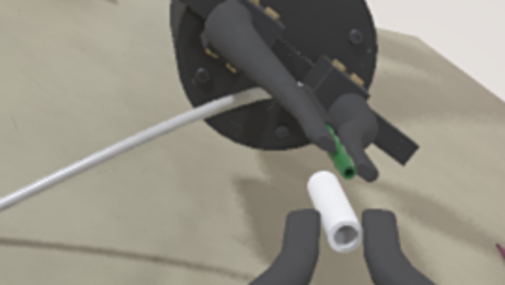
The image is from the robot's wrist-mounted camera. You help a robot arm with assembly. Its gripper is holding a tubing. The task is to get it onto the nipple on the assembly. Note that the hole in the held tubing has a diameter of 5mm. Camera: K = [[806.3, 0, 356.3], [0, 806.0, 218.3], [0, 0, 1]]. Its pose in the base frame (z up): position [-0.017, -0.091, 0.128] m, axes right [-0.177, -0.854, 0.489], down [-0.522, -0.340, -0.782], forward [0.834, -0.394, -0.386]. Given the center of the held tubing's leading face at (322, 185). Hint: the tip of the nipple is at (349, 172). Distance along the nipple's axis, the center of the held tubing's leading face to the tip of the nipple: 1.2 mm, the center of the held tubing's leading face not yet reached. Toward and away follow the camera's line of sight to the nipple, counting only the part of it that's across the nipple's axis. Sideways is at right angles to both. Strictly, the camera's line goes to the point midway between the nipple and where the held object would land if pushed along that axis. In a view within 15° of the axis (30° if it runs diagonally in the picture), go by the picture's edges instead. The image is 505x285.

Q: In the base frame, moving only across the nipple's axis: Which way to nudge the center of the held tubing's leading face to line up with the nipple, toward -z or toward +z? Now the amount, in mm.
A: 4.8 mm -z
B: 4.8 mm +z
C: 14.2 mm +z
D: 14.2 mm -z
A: B
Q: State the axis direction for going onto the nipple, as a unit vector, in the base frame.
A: [0.99, 0.00, -0.13]
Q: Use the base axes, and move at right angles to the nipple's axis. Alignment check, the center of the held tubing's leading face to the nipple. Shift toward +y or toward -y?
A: -y
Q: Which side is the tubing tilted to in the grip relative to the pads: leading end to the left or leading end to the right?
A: Left
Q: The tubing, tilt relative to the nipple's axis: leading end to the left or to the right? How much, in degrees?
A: Right, 1 degree
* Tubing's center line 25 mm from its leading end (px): (345, 235)
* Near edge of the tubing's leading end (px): (315, 173)
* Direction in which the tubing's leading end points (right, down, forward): [-0.21, -0.43, 0.88]
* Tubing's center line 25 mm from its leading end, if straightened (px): (348, 233)
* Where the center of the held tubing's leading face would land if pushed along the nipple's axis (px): (321, 183)
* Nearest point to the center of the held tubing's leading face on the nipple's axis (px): (350, 174)
